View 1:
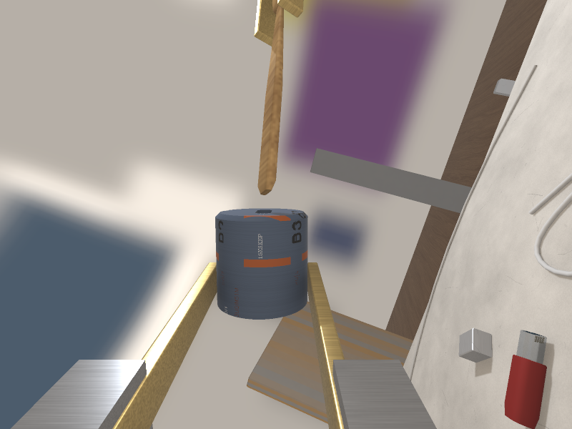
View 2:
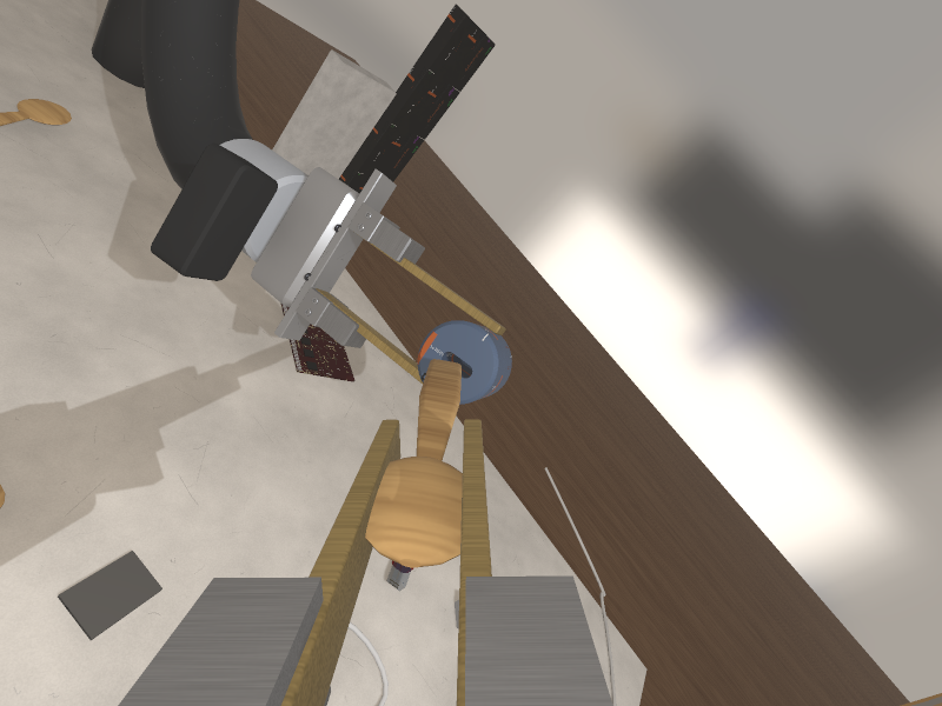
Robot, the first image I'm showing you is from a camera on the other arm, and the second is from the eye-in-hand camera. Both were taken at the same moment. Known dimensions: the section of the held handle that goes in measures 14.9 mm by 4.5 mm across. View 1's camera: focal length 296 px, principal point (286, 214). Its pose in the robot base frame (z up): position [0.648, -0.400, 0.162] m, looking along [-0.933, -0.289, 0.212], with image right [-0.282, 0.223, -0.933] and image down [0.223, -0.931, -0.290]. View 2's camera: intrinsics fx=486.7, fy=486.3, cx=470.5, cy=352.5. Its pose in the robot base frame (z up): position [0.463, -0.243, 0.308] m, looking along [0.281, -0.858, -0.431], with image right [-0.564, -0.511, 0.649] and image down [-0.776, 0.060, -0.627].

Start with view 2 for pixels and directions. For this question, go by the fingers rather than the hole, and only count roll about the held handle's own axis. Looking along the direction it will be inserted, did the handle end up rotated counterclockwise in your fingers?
No

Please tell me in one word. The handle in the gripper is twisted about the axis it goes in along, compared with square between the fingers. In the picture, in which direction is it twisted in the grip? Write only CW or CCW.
CW

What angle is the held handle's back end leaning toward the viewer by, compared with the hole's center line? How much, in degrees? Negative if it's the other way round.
14

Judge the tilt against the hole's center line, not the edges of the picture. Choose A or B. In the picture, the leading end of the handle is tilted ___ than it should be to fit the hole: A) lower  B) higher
B

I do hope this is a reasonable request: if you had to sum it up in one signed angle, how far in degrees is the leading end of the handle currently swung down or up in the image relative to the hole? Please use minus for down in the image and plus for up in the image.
+15°

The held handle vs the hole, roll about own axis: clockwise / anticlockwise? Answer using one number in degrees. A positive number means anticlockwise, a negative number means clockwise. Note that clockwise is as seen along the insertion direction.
23

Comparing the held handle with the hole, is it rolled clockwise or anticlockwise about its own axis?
anticlockwise

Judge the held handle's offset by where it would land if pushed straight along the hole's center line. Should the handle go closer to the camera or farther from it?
Closer
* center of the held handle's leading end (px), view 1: (265, 192)
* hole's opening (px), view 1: (263, 211)
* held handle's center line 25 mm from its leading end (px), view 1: (269, 140)
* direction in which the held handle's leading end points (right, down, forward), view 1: [-0.06, 0.97, -0.24]
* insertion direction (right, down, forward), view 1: [0.00, 0.99, 0.10]
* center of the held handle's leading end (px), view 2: (446, 363)
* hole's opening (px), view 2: (456, 364)
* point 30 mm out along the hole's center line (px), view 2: (437, 365)
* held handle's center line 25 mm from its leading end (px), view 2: (443, 378)
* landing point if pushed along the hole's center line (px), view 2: (451, 363)
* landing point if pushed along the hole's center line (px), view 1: (265, 212)
